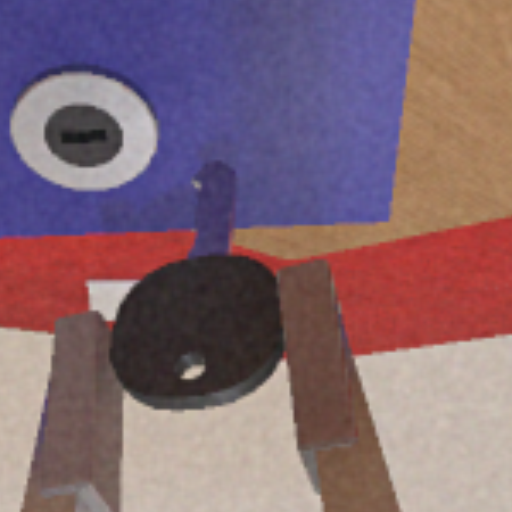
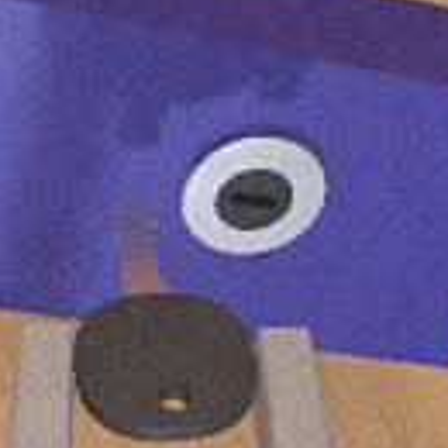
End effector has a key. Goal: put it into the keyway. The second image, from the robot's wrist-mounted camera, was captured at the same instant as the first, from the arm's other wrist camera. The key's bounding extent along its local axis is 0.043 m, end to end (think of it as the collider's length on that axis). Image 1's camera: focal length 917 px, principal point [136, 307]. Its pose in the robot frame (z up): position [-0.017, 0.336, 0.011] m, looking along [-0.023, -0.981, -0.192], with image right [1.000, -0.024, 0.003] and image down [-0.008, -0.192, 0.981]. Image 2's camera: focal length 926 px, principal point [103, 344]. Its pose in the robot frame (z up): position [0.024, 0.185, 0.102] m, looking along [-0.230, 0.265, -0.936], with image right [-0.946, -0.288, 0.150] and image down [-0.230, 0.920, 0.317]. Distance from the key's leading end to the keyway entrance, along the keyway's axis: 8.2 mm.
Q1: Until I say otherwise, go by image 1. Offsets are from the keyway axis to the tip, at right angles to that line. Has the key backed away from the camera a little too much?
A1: No
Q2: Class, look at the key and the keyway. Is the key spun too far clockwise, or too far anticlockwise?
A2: anticlockwise
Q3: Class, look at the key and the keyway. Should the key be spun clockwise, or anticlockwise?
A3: clockwise
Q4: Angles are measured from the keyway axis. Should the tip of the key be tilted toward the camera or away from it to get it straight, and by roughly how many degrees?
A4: Away from the camera, 2.1°
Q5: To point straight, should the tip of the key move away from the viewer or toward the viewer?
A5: away
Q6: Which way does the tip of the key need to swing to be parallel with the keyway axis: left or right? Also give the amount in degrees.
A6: left, 3.4°
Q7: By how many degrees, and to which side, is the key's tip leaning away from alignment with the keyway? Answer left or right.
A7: 3.4 degrees, right
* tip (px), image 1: [215, 165]
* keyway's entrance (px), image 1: [83, 136]
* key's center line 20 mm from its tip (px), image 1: [204, 263]
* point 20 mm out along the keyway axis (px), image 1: [69, 223]
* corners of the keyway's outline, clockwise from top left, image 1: [59, 132], [105, 129], [107, 141], [62, 143]
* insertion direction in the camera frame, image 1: [0.07, -0.76, 0.65]
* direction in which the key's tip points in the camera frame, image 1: [0.13, -0.78, 0.62]
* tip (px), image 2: [132, 210]
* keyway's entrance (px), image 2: [253, 200]
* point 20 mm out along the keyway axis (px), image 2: [274, 285]
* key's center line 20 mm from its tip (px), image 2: [151, 301]
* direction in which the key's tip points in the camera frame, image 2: [-0.11, -0.73, 0.68]
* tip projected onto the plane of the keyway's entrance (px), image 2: [129, 177]
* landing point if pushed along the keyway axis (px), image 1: [215, 131]
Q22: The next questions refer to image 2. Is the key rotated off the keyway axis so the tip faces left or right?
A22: left
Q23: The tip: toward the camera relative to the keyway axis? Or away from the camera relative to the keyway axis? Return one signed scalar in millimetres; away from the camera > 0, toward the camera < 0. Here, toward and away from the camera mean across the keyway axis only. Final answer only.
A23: -9.5
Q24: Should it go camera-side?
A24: No.
